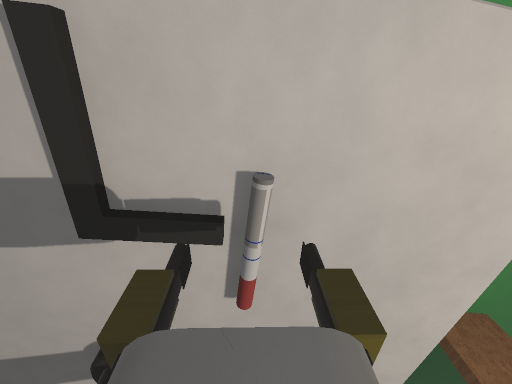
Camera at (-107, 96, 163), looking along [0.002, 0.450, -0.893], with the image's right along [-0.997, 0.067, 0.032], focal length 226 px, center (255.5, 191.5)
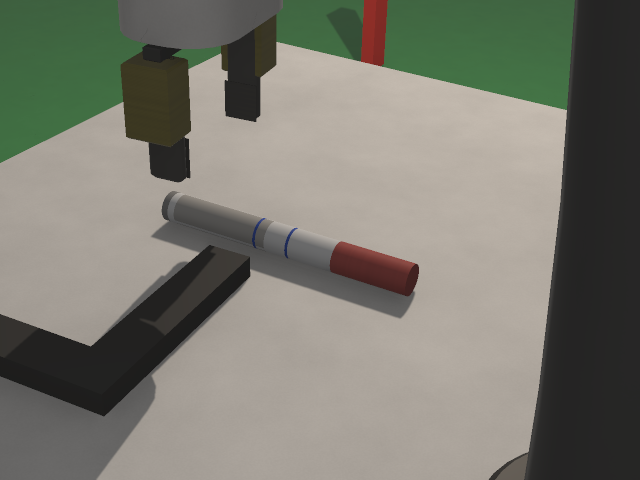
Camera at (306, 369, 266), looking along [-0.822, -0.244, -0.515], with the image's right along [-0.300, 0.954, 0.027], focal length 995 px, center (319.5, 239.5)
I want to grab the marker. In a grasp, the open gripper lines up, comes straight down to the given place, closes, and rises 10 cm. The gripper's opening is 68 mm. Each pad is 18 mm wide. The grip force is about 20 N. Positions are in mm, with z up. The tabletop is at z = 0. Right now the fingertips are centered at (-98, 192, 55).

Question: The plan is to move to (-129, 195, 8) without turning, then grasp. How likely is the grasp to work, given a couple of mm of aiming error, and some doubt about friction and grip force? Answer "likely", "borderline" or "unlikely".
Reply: borderline
